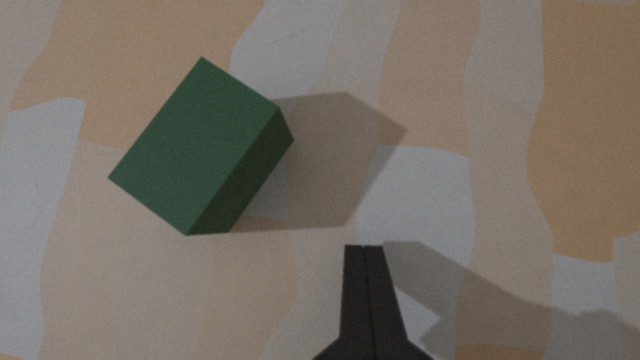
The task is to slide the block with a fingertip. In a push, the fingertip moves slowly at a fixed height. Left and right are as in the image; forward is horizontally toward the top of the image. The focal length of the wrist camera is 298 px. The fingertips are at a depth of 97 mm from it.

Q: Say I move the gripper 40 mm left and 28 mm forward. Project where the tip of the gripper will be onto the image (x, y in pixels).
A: (244, 171)

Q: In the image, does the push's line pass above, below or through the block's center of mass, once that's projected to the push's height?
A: Through it

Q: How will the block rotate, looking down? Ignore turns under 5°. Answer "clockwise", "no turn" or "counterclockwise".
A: no turn
